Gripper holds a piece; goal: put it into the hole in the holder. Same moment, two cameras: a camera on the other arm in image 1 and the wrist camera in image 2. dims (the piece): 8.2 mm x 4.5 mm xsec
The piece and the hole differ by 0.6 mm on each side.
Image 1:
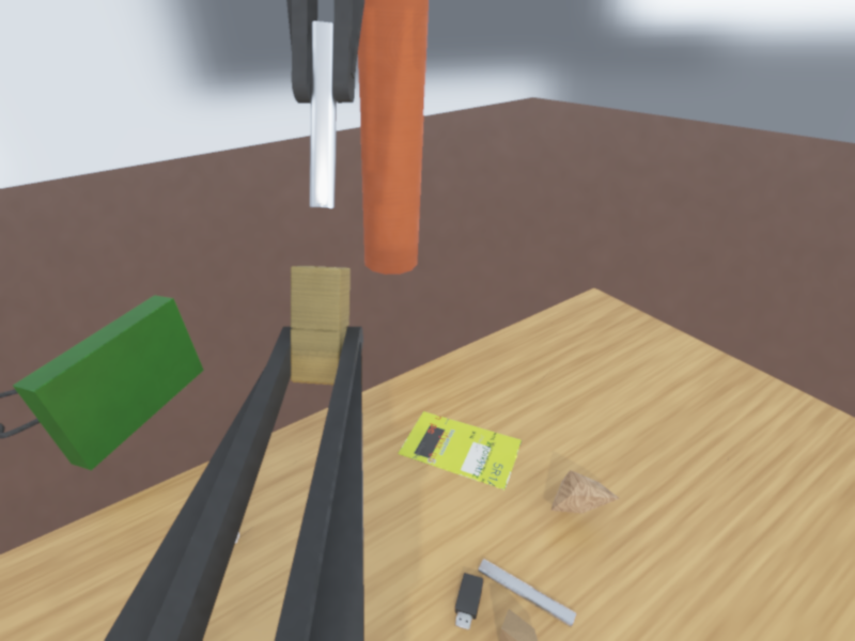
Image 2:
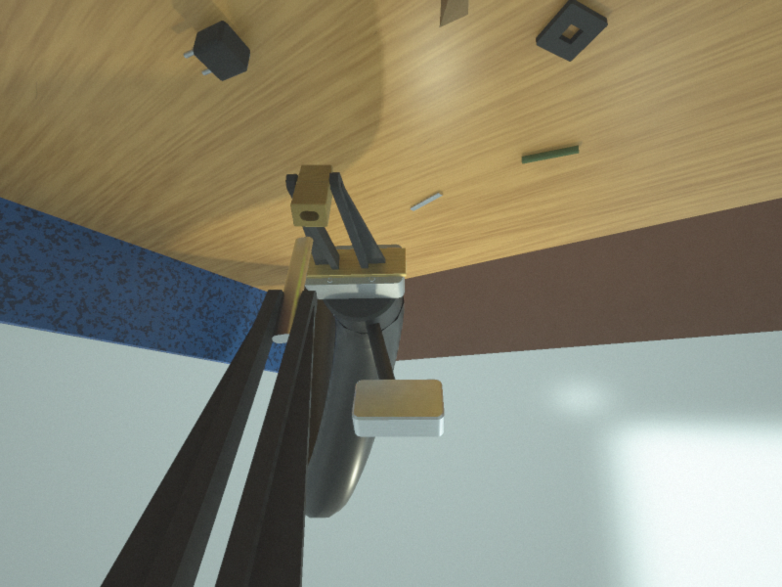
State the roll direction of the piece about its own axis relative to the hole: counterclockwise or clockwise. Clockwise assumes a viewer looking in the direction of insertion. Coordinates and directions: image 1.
counterclockwise

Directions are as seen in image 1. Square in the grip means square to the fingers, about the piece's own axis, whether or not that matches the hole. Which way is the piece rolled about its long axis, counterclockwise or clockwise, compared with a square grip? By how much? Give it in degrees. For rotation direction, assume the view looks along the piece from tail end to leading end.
counterclockwise, 12.8 degrees

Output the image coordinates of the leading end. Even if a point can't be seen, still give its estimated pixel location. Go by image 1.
(322, 207)

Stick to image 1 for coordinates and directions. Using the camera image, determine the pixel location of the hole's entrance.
(321, 267)

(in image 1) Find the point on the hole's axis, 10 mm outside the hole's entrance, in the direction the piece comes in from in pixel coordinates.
(321, 237)

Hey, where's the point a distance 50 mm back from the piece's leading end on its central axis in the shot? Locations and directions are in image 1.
(324, 45)

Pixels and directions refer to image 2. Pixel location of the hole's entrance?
(309, 216)

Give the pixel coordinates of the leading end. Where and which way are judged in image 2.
(304, 241)

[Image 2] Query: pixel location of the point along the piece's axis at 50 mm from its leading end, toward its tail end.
(286, 326)

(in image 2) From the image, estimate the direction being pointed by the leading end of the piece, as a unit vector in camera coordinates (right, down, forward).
[-0.02, -0.71, 0.71]

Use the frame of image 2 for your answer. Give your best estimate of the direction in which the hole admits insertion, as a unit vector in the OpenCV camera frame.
[-0.02, -0.71, 0.71]

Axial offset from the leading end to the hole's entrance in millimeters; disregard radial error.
20 mm

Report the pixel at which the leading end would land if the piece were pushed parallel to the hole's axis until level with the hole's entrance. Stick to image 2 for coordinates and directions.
(309, 216)

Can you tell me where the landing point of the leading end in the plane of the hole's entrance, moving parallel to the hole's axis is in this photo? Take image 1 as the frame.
(321, 267)

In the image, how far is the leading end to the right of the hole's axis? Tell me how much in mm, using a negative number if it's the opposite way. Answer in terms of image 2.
0
